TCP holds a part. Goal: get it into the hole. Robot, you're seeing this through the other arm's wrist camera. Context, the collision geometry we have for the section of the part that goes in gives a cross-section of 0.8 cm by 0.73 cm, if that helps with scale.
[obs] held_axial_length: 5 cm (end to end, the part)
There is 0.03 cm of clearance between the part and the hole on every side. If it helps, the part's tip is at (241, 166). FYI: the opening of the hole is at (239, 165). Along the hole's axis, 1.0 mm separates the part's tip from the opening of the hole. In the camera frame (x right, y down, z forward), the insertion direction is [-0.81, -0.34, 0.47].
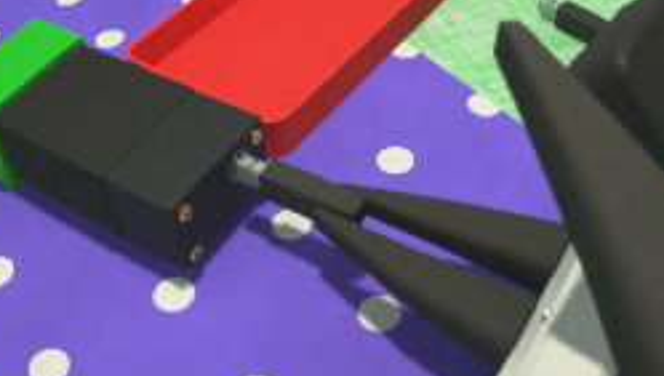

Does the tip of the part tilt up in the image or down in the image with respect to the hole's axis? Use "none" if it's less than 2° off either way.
none
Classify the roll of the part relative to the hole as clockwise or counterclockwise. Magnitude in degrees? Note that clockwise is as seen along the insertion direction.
Hard to tell from this view: somewhere between 46.0° clockwise and 11.0° counterclockwise. A closer look or another angle would help.
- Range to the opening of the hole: 30.0 cm
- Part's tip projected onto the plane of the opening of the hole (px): (239, 165)
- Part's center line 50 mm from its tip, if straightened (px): (358, 217)
